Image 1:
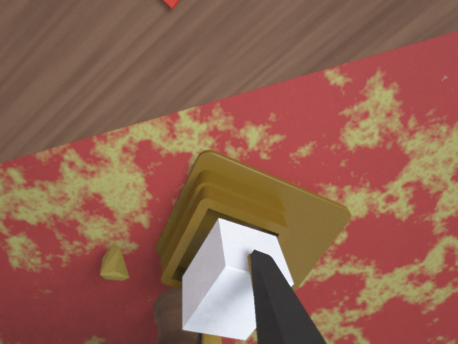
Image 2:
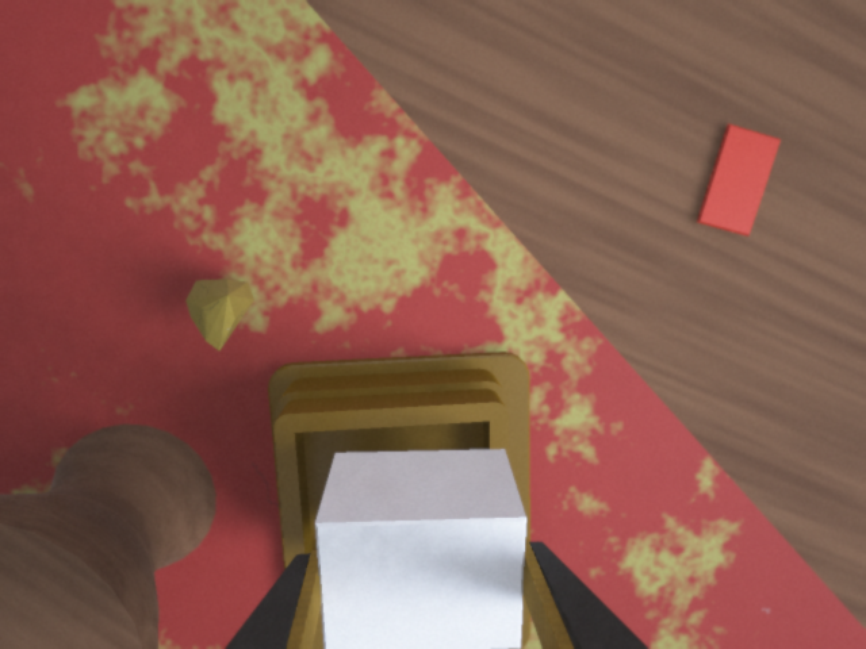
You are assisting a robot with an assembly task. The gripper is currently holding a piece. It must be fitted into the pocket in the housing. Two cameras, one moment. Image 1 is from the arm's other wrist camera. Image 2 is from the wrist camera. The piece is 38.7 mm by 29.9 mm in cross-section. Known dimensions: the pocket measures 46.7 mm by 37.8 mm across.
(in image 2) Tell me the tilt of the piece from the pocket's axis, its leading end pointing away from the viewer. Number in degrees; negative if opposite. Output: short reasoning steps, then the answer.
If it were straight, the piece would be seen about 28° from end-on
It's seen about 33° from end-on
Its tail end leans 33 - 28 = 5° away from the viewer, so its leading end points toward the viewer
=> -5

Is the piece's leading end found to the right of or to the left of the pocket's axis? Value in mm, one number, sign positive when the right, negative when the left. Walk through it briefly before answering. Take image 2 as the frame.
Leading end at (421, 506), pocket at (397, 499)
Gap along the axis ≈ 5.6 mm
Pushed straight in, it lands at (420, 495)
Its miss has a component of 23.4 px to the right
Scale that way ≈ 4.07 px/mm
Offset = 23.4 / 4.07 = 5.7 mm
=> 5.7

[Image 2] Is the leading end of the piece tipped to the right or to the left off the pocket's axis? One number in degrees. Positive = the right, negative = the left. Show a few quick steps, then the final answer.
Leading end at (421, 506)
20 mm back along its center line: (422, 563)
If it were straight, that would be at (425, 555)
The difference has a component of 4.1 px to the left
At about 4.95 px/mm, that's 4.1 / 4.95 = 0.8 mm
Its tail end leans asin(0.8 / 20) = 2° that way, so its leading end points to the right
=> 2

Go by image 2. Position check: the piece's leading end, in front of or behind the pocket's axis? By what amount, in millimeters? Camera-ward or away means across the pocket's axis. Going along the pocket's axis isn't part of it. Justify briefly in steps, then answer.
Image 2: leading end at (421, 506), pocket at (397, 499)
Image 1: leading end at (228, 256), pocket at (223, 257)
Let g be the gap along the axis, d the offset away from image 2's camera, and s the offset to the right in image 2
s ≈ 5.8 mm
In image 2 it looks 1.7 mm out along the axis: 0.46 g + 0.89 d - 0.04 s = 1.7
In image 1 it looks -0.2 mm out along the axis: 0.67 g + 0.35 d - 0.65 s = -0.2
Solving: g = 5.7 mm, d = -0.8 mm
=> 0.8 mm in front

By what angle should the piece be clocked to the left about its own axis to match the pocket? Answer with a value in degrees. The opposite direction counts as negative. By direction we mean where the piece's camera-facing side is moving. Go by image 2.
1
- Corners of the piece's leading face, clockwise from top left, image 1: (219, 218), (274, 236), (236, 287), (184, 275)
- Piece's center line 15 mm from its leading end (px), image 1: (232, 282)
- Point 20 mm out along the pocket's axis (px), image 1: (225, 288)
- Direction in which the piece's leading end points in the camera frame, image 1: [-0.14, -0.52, 0.84]
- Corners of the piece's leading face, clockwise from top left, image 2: (338, 453), (502, 450), (498, 556), (344, 560)
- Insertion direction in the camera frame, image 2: [-0.09, -0.18, 0.98]
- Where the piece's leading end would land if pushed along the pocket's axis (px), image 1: (227, 248)

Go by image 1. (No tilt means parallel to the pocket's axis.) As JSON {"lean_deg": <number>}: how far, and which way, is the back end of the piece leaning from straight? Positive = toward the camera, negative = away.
{"lean_deg": -5}

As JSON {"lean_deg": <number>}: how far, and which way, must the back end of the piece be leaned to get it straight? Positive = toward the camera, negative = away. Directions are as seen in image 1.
{"lean_deg": 5}
